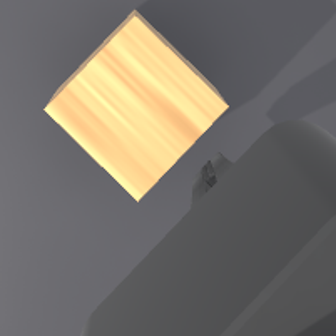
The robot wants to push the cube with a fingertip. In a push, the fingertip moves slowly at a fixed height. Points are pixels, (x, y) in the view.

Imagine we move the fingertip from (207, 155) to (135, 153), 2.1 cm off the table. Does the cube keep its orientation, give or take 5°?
No.
